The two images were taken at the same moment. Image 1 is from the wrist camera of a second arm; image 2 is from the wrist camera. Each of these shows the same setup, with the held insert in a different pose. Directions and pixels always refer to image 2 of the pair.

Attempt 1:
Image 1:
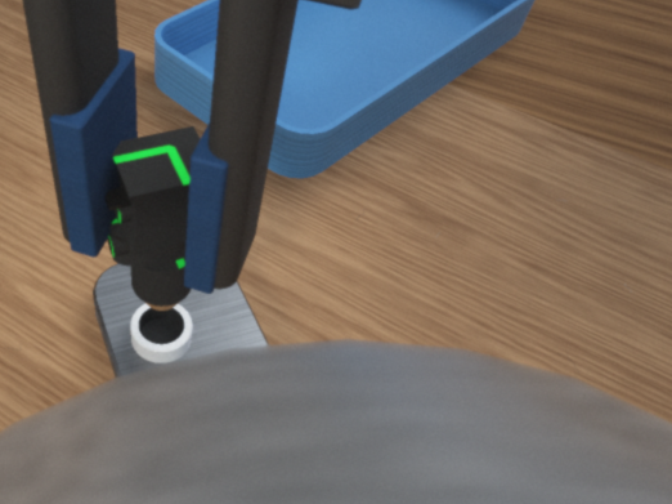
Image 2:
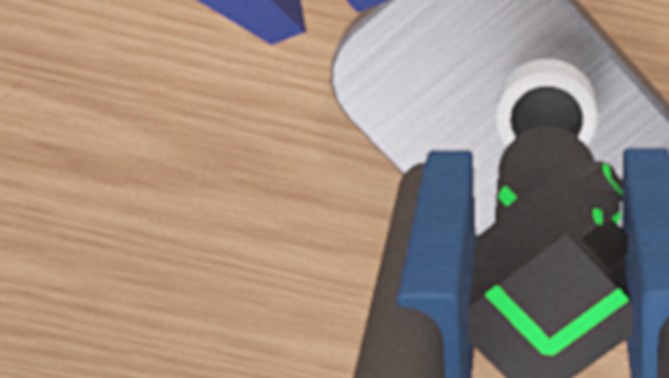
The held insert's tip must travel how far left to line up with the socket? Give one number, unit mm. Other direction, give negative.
0.0
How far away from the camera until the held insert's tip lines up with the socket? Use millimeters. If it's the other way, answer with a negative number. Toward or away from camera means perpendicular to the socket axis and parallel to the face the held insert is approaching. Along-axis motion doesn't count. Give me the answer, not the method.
-0.1
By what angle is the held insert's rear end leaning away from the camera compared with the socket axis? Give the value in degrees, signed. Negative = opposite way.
0

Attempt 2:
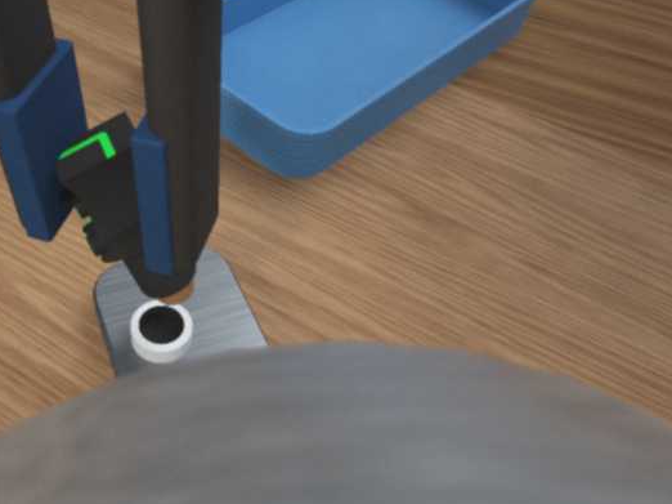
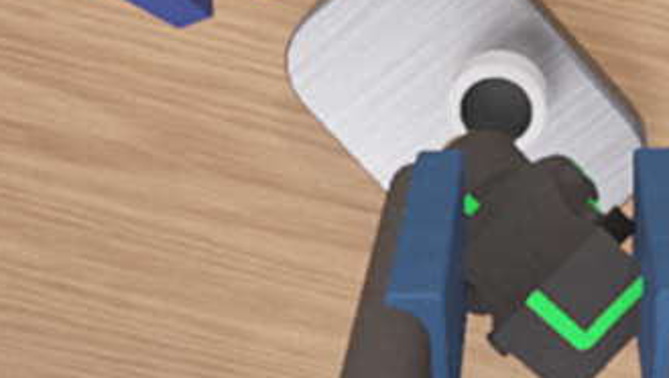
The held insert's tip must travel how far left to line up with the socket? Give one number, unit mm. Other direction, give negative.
-3.1
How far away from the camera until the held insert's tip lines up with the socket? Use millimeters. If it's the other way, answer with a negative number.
-2.8
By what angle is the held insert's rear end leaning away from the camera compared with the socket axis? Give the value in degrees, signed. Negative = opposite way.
-7

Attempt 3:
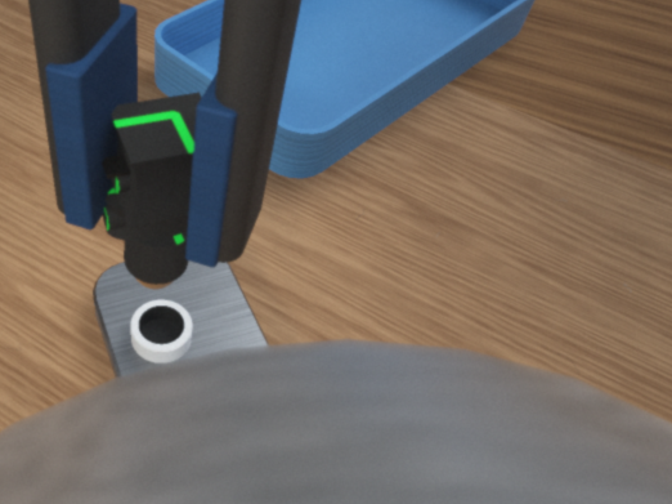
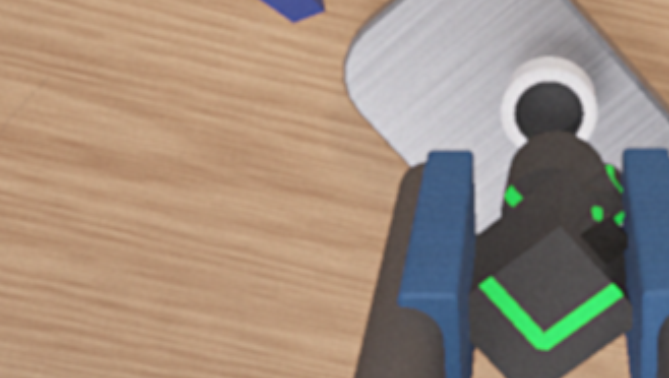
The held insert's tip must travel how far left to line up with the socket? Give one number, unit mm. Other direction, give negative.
+1.6
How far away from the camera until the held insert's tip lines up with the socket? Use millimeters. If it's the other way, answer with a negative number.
+1.0

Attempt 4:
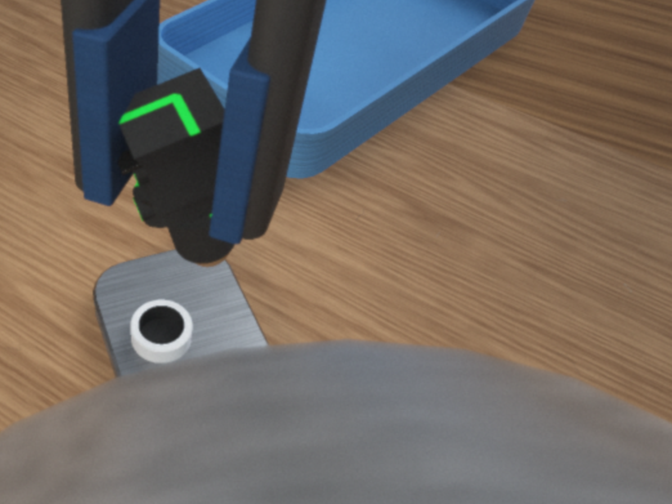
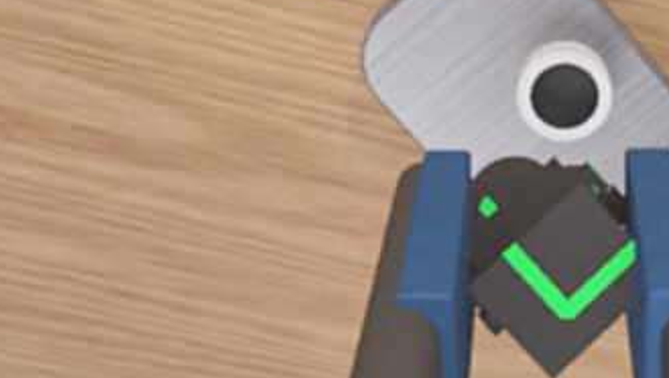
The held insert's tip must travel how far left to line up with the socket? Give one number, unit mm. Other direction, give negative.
-10.0
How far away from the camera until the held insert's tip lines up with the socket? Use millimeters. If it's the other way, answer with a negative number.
-8.1
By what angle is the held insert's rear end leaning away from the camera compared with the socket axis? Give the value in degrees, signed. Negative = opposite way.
-10

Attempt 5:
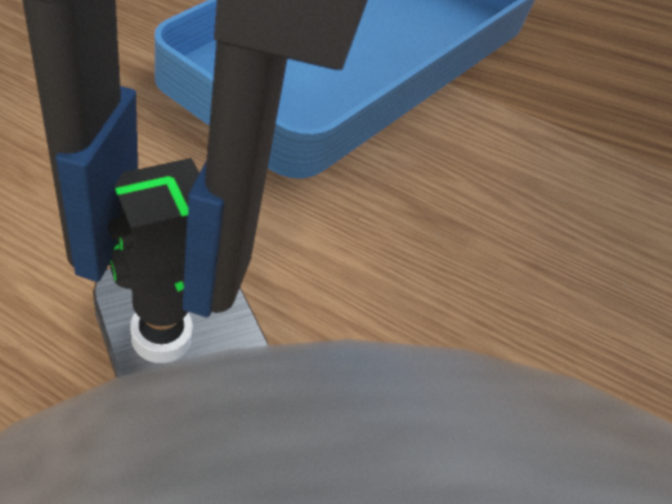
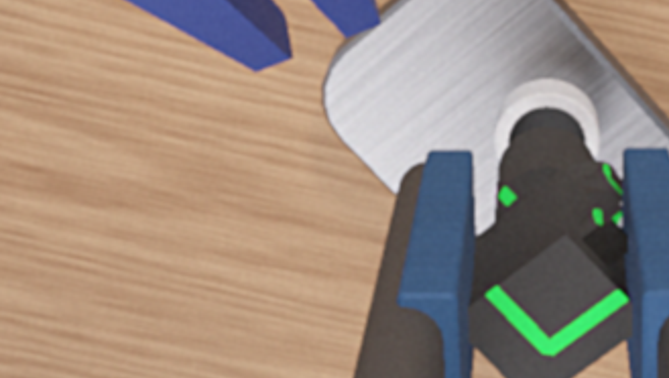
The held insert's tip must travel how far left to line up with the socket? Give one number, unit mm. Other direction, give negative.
0.0
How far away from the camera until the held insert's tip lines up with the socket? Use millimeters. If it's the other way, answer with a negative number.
0.0
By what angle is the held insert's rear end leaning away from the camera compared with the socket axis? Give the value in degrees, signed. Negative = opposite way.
0
